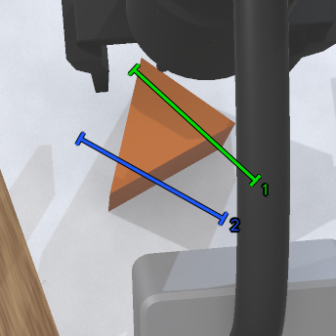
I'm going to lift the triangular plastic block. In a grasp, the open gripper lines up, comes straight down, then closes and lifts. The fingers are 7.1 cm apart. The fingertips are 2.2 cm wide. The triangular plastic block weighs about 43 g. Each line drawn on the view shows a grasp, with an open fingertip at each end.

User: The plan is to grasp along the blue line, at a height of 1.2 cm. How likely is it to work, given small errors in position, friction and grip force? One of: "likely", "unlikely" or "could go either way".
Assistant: likely
